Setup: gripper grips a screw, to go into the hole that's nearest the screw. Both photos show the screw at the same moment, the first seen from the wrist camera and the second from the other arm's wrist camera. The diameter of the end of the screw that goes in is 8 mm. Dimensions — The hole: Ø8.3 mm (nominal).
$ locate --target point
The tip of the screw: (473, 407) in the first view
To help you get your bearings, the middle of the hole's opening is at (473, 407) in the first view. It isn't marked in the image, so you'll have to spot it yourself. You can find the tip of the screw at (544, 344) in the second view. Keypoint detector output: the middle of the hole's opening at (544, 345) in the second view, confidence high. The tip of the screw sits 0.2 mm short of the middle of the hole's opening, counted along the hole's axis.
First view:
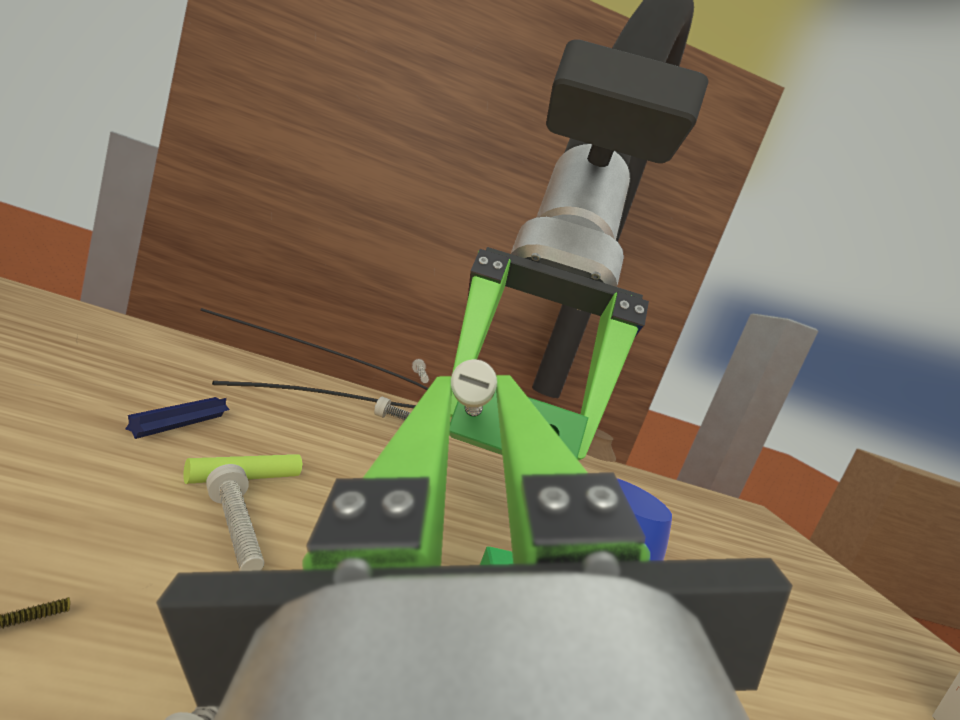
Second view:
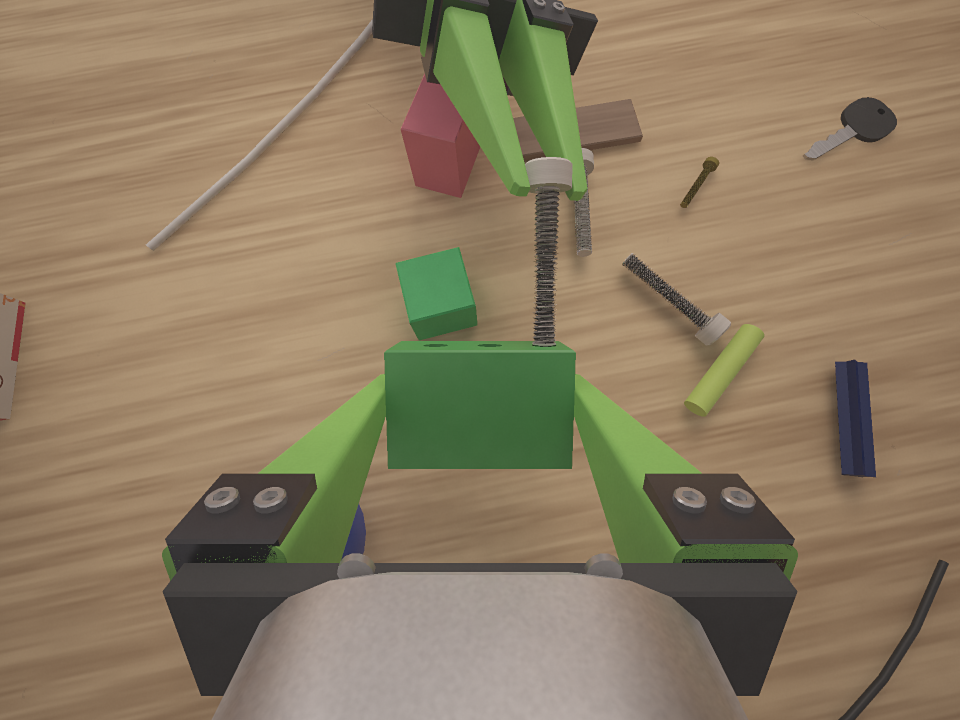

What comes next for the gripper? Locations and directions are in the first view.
It's lined up and straight, so push it straight in.

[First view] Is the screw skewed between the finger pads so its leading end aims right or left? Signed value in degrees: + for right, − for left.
0
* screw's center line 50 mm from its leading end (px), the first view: (473, 385)
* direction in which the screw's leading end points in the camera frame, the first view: [-0.01, 0.25, 0.97]
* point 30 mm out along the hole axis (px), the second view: (546, 253)
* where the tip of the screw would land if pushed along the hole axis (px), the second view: (544, 345)
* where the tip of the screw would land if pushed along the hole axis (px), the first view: (473, 407)

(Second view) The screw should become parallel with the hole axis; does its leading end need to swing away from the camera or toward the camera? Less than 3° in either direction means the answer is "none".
none

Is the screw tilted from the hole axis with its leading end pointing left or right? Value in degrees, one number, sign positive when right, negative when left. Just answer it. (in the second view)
0
